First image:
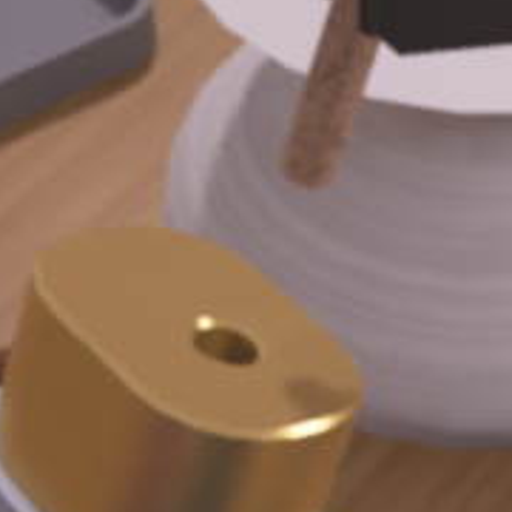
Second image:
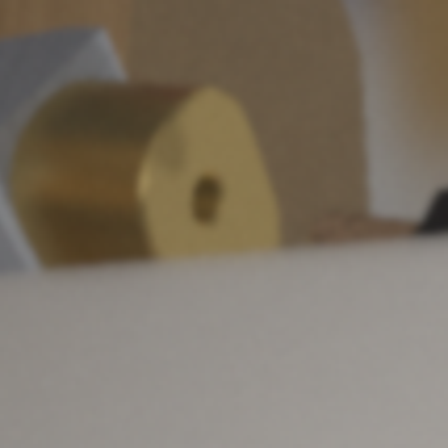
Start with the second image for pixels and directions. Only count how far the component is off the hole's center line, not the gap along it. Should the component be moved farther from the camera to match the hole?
Yes

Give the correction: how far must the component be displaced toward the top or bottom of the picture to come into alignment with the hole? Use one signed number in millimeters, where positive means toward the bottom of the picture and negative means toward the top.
-2.4 mm
